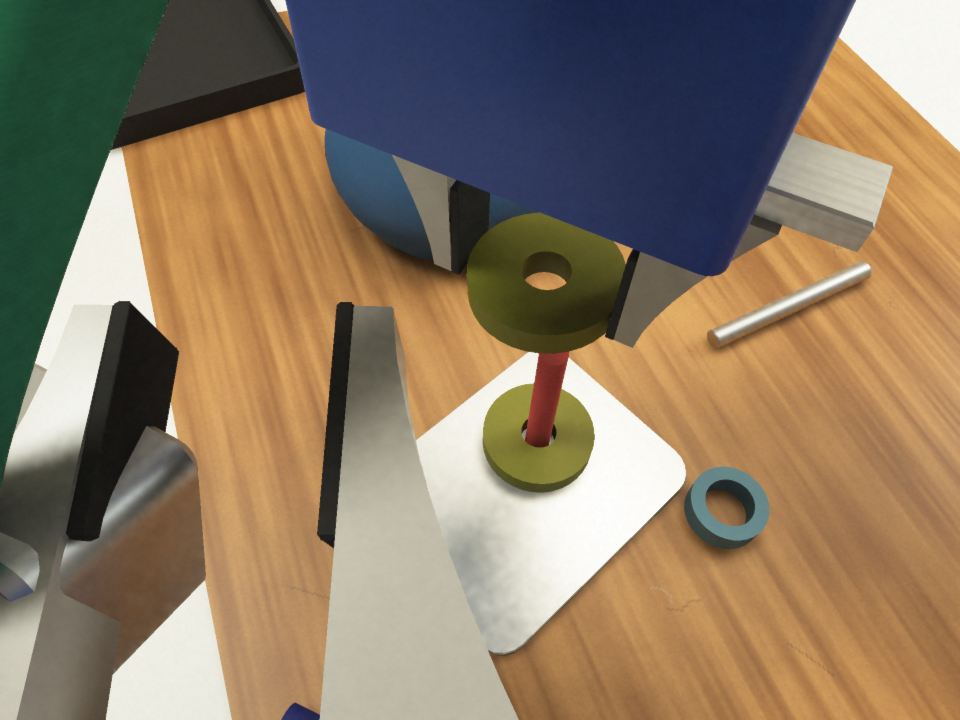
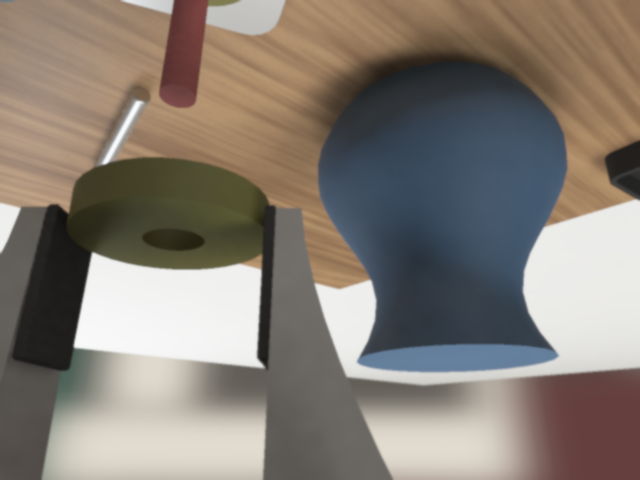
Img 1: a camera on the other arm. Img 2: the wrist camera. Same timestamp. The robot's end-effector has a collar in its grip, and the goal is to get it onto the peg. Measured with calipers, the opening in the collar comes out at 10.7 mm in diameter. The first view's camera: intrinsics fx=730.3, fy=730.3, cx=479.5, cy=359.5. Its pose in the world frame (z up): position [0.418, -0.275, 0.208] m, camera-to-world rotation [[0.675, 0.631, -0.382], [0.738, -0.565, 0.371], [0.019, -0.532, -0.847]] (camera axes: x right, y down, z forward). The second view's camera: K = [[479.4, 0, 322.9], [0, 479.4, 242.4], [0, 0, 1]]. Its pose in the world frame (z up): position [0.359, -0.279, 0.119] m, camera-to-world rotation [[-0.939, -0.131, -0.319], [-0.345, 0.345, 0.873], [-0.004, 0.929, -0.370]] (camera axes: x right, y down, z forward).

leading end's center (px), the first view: (544, 290)
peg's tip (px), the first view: (554, 352)
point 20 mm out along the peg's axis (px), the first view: (563, 305)
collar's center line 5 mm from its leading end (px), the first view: (546, 275)
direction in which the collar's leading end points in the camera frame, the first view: [0.02, 0.55, 0.83]
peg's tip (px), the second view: (177, 96)
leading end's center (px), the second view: (176, 205)
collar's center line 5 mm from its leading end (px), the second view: (174, 230)
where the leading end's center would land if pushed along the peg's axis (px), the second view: (192, 86)
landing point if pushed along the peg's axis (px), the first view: (534, 356)
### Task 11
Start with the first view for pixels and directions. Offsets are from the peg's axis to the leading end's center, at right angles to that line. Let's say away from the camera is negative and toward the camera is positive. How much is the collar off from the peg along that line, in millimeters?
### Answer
+2.0 mm
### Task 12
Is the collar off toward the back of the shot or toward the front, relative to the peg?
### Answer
Toward the front
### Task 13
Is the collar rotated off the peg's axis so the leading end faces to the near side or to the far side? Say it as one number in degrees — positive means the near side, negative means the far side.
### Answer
1
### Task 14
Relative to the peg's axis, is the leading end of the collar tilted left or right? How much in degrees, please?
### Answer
right, 2 degrees
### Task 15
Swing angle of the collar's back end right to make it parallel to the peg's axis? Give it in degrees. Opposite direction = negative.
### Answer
2
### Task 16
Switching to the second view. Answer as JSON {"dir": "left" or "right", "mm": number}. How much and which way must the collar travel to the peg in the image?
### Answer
{"dir": "left", "mm": 2.5}
